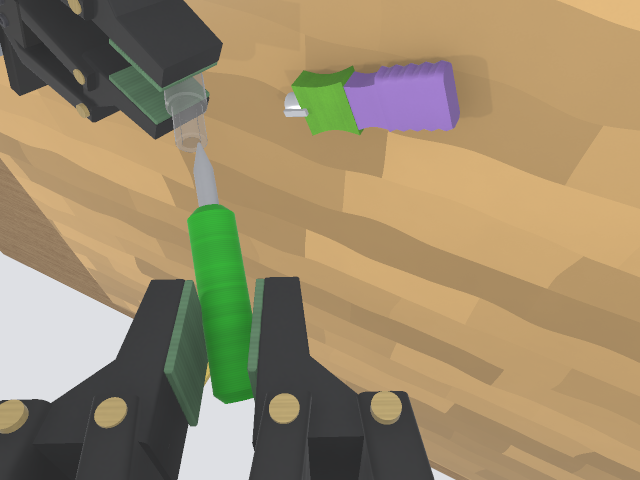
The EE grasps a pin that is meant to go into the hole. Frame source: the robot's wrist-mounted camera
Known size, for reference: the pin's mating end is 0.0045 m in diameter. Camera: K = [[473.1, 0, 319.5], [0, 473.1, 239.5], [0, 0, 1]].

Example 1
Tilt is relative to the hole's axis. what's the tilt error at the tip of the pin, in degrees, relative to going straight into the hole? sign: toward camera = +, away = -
+10.6°
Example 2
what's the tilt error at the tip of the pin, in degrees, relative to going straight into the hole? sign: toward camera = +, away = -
+10.6°
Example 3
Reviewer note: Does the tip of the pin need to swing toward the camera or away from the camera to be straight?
The tip needs to swing 10.6° away from the camera.
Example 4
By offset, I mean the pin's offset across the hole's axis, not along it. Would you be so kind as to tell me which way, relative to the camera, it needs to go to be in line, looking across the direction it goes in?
Away from the camera
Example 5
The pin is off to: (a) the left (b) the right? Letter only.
b
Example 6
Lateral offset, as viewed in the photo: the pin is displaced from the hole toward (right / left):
Right
